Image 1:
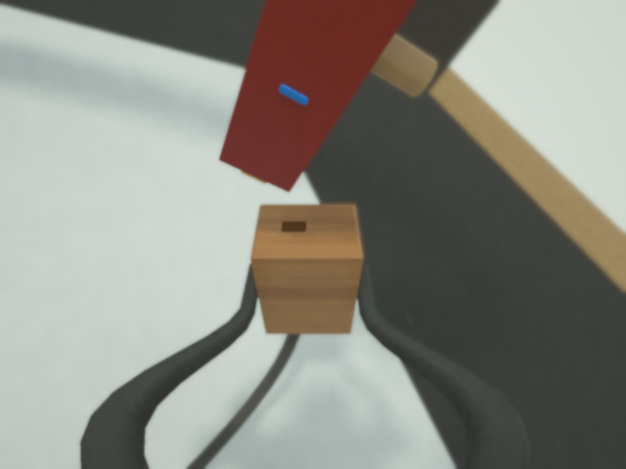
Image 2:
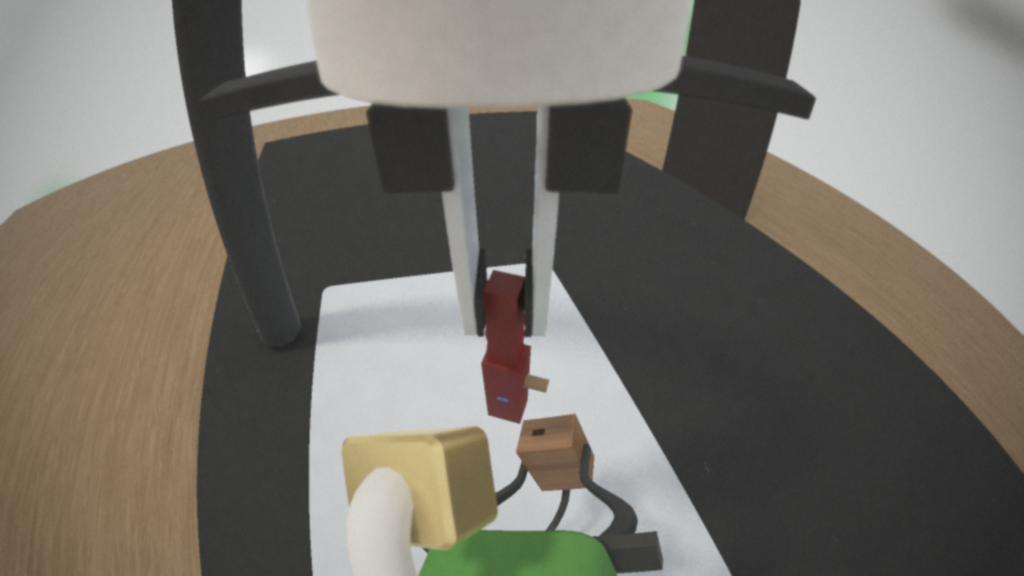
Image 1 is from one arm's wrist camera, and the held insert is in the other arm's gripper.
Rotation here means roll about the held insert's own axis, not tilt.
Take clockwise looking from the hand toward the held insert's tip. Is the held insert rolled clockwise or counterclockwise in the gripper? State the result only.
clockwise

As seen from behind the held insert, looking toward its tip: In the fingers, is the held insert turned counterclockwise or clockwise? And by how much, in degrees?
clockwise, 16°

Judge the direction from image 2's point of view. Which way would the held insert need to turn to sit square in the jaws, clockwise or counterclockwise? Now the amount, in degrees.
counterclockwise, 16°
